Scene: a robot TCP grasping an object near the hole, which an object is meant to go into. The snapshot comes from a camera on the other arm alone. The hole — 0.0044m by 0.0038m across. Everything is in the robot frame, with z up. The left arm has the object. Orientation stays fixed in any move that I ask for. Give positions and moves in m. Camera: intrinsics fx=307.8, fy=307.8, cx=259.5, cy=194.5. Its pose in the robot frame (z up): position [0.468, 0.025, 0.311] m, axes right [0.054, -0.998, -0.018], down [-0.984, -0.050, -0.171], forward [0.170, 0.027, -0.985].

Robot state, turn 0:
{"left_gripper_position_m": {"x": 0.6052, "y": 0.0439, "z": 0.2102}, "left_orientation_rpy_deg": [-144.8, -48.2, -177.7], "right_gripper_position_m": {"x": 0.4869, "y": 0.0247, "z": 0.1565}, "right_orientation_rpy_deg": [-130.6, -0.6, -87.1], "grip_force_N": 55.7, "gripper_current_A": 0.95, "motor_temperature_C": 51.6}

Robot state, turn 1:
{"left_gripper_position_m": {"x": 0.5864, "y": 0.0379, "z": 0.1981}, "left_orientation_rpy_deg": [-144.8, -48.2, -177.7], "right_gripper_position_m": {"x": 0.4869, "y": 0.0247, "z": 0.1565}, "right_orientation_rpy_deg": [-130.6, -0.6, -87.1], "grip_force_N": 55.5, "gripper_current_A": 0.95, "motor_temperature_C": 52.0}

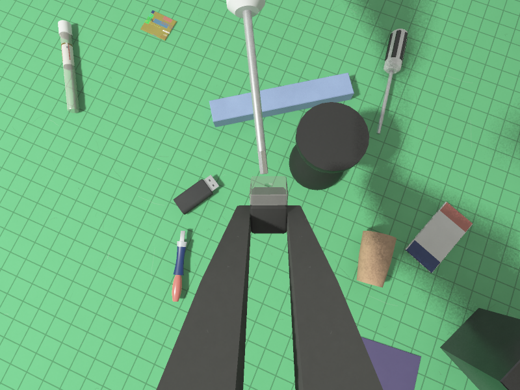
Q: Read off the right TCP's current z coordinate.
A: 0.1565 m
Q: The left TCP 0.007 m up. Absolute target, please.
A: {"x": 0.5864, "y": 0.0379, "z": 0.2051}
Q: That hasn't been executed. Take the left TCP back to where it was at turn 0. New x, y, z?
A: {"x": 0.6052, "y": 0.0439, "z": 0.2102}
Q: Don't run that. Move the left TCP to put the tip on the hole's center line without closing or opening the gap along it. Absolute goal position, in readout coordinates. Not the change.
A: {"x": 0.5920, "y": 0.0362, "z": 0.1920}
